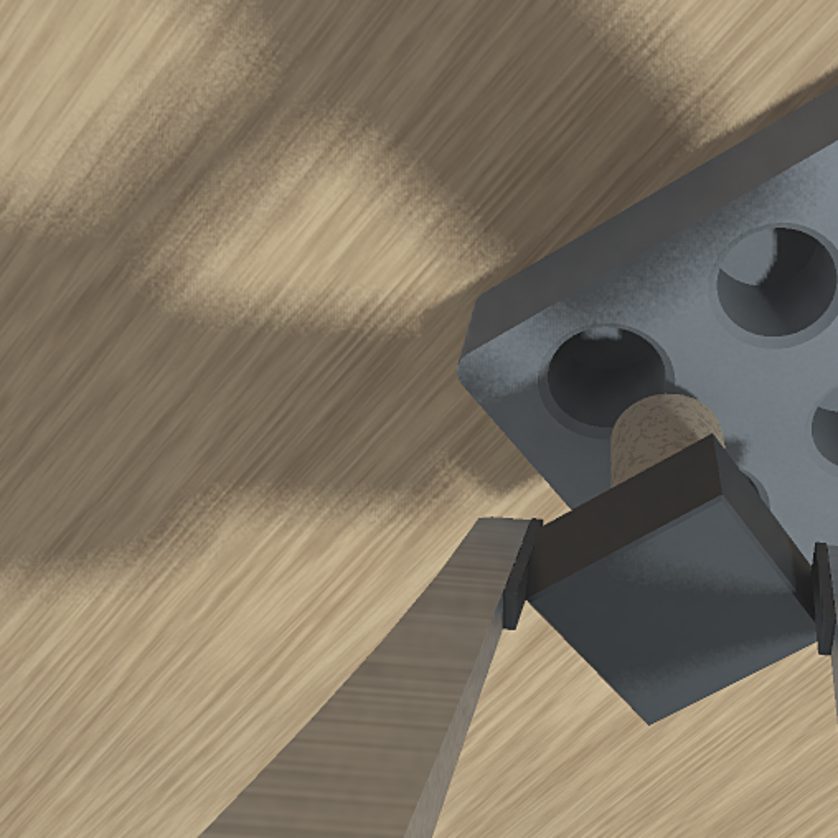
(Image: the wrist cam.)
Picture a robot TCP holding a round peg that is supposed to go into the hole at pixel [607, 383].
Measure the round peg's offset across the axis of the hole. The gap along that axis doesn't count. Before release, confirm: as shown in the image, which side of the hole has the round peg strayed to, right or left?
Right
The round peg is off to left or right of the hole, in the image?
Right
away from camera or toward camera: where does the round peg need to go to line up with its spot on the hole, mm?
toward camera, 8 mm
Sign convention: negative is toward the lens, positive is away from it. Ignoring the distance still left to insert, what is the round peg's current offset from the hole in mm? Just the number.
8
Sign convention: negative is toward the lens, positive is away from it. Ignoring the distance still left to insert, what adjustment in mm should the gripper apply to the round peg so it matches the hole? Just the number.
-8
